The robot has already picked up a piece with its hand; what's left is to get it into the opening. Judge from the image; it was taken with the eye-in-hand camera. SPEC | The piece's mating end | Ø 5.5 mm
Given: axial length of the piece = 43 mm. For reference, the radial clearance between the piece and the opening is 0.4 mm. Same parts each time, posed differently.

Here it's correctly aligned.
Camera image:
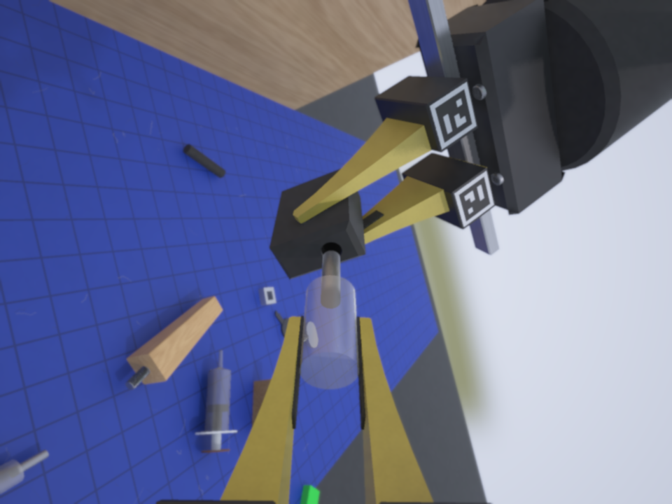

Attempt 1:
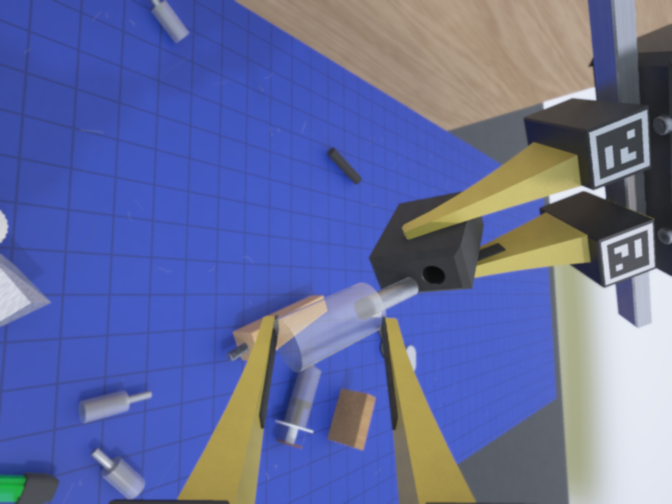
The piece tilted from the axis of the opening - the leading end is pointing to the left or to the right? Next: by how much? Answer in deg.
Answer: Right, 31.9°
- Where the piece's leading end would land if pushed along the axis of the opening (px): (412, 282)
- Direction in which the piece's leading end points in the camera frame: [0.80, -0.29, 0.53]

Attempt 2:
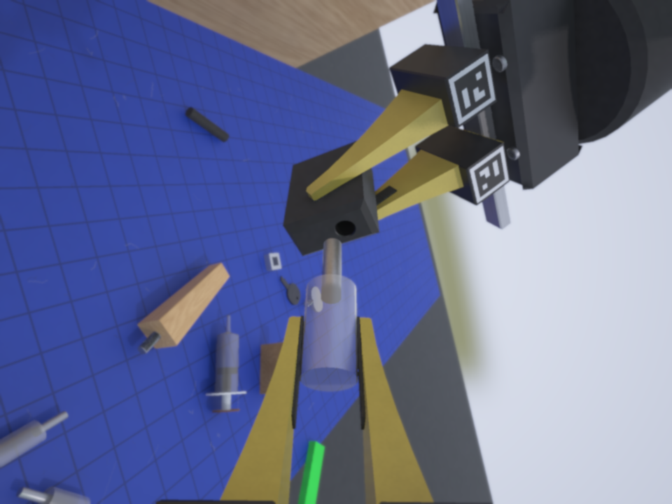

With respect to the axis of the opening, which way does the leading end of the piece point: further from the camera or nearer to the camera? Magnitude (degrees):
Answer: Nearer, 7.2°

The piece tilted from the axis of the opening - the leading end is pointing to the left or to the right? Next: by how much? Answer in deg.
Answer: Right, 0.5°
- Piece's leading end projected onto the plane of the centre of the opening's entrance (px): (332, 227)
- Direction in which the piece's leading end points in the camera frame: [0.02, -0.76, 0.65]

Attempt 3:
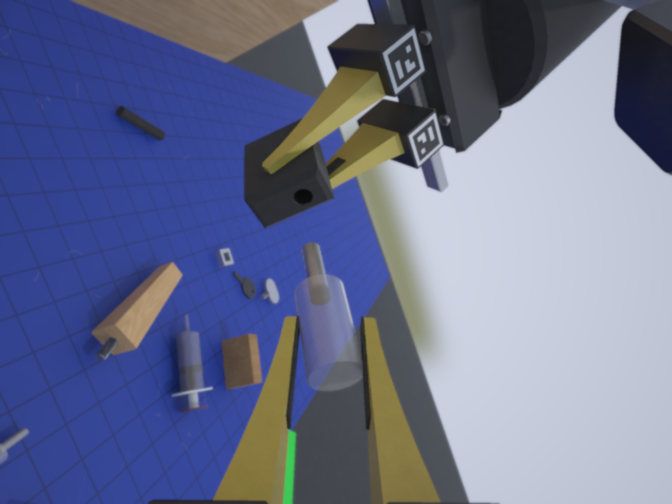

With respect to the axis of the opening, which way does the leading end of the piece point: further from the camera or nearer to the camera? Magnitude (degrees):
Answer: Nearer, 3.0°

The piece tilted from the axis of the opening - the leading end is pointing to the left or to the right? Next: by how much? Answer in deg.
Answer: Left, 1.3°
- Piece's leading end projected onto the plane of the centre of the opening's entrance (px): (302, 202)
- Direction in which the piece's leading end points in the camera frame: [-0.18, -0.71, 0.68]

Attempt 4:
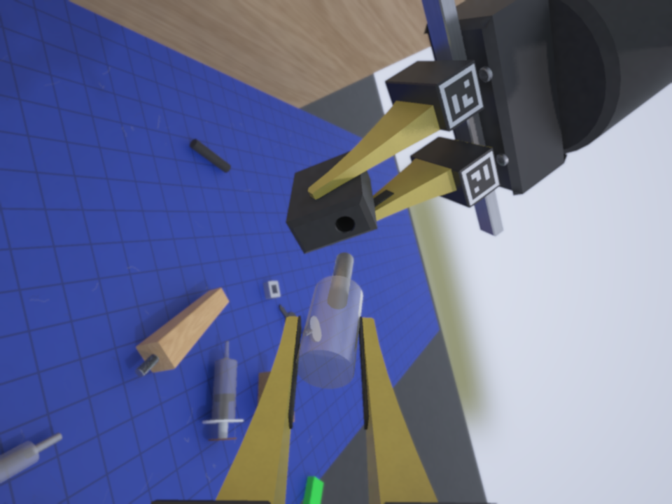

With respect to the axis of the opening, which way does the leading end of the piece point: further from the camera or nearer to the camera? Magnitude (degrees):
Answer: Further, 1.1°

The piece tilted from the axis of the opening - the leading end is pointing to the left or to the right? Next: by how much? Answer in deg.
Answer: Right, 7.2°
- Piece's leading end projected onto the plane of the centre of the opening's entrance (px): (344, 233)
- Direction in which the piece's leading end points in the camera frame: [0.13, -0.58, 0.80]

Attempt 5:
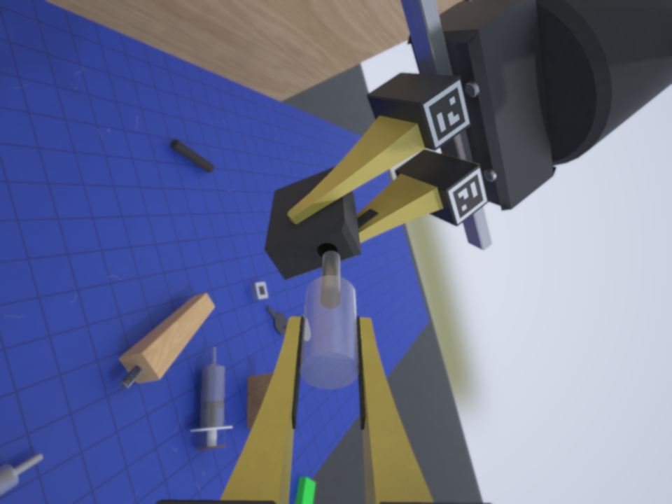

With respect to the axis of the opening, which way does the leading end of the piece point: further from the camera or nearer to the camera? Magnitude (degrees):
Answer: Further, 1.3°

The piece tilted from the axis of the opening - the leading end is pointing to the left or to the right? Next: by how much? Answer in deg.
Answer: Right, 1.8°
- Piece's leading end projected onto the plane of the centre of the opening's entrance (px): (331, 251)
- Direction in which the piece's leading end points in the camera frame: [0.00, -0.60, 0.80]

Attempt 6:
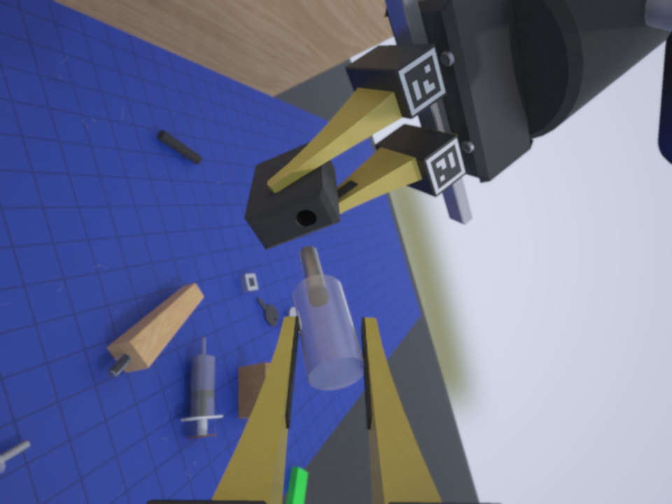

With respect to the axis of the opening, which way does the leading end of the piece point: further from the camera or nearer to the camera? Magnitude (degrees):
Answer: Nearer, 3.8°

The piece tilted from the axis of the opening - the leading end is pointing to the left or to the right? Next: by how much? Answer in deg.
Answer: Left, 9.3°
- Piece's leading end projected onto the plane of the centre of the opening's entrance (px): (307, 230)
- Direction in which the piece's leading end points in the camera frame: [-0.21, -0.66, 0.72]

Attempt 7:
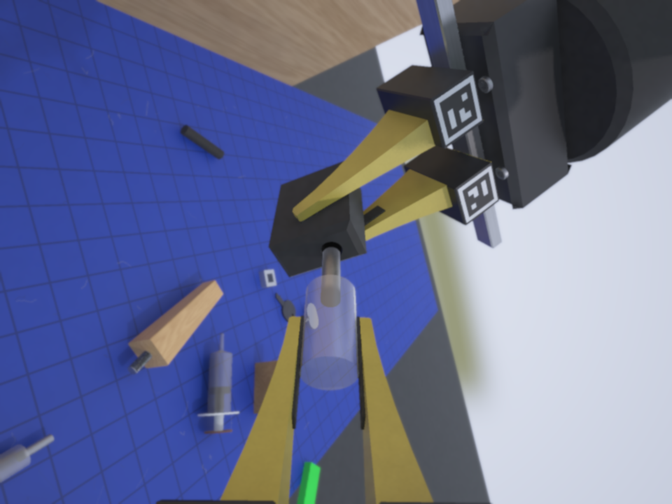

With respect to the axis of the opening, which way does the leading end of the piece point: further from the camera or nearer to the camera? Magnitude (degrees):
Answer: 0.0°

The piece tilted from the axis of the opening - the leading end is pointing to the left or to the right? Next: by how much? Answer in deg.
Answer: 0.0°
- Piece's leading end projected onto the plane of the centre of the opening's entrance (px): (331, 250)
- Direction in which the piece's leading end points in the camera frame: [0.00, -0.64, 0.76]
